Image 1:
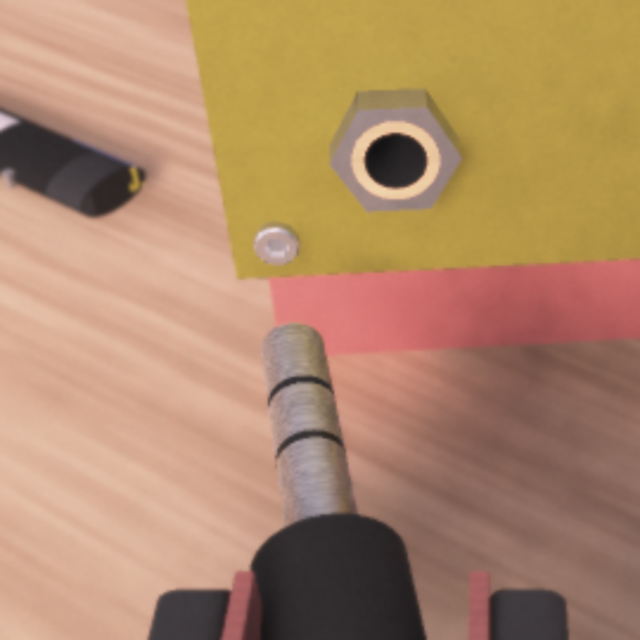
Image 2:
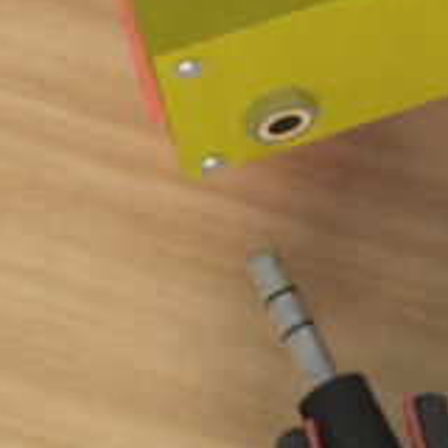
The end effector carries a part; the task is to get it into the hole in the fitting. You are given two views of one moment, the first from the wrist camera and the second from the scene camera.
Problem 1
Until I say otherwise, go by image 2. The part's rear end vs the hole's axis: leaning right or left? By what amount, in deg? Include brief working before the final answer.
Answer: Leading end at (260, 256)
30 mm back along its center line: (331, 393)
If it were straight, that would be at (310, 402)
The difference has a component of 22.6 px right
At about 5.7 px/mm, that's 22.6 / 5.7 = 4.0 mm
Its rear end leans asin(4.0 / 30) = 8° that way, so its leading end points left
So: Right, 8°

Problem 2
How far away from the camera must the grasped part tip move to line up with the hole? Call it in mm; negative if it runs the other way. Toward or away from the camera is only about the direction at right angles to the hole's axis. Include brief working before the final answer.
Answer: Image 2: leading end at (260, 256), hole at (284, 124)
Image 1: leading end at (291, 341), hole at (395, 161)
Let g be the gap along the axis, d the offset away from image 2's camera, and s the offset to the right in image 2
s ≈ -12.0 mm
In image 2 it looks 21.0 mm out along the axis: 0.89 g + 0.46 d + 0.01 s = 21.0
In image 1 it looks 17.2 mm out along the axis: 0.51 g + 0.86 d - 0.05 s = 17.2
Solving: g = 19.8 mm, d = 7.5 mm
So: -7.5

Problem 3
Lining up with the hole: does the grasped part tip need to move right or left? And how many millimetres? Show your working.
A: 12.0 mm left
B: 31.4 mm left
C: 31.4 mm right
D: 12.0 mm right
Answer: Leading end at (260, 256), hole at (284, 124)
Gap along the axis ≈ 19.9 mm
Pushed straight in, it lands at (229, 164)
Its miss has a component of 65.1 px left
Scale that way ≈ 5.44 px/mm
Offset = 65.1 / 5.44 = 12.0 mm
So: D
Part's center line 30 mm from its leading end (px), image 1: (329, 567)
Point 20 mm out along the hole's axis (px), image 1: (402, 270)
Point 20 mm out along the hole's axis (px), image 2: (317, 217)
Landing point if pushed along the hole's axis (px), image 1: (297, 229)
